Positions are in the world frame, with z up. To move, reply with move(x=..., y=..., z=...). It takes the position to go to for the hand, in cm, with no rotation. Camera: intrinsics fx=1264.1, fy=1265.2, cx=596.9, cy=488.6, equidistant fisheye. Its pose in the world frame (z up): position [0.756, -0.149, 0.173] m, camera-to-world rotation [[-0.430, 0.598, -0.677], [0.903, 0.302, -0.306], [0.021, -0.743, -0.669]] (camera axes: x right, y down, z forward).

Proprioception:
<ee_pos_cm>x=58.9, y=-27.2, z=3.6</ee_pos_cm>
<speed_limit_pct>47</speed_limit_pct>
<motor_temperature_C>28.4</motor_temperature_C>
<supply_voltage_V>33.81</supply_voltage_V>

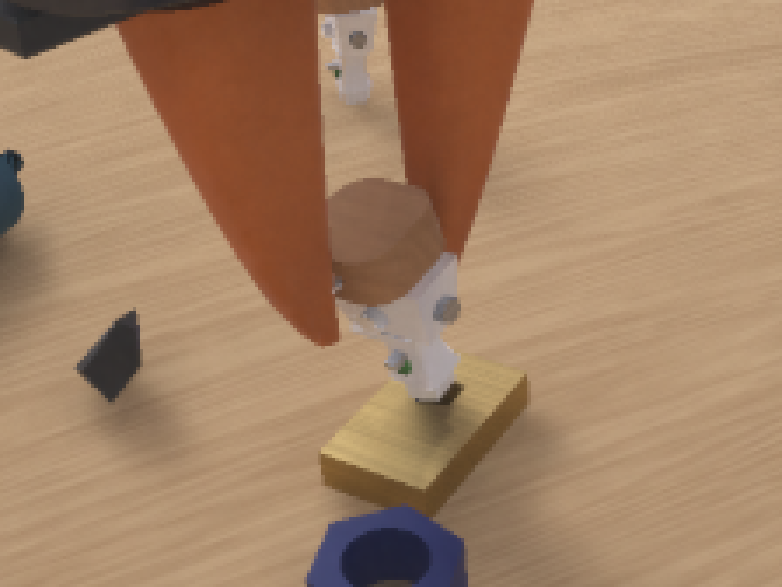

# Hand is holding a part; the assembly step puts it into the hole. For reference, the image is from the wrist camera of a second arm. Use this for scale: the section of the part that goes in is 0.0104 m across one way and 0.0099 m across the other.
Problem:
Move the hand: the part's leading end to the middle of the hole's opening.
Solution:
move(x=58.7, y=-27.2, z=3.4)
